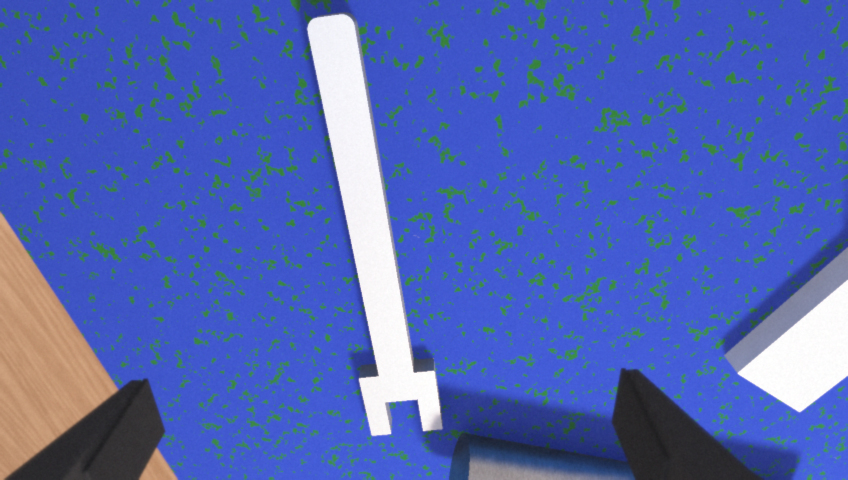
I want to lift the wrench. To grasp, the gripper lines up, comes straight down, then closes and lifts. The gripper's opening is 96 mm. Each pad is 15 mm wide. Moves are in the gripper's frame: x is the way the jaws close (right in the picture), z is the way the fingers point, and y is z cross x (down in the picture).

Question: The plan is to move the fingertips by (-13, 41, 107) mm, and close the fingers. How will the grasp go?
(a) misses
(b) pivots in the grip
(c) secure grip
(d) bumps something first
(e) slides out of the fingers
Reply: a
